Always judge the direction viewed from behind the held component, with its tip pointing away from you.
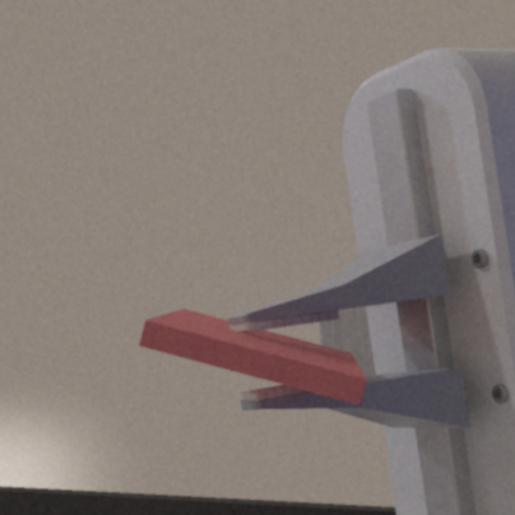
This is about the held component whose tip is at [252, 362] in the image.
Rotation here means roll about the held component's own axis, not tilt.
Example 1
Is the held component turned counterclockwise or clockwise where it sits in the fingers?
Counterclockwise
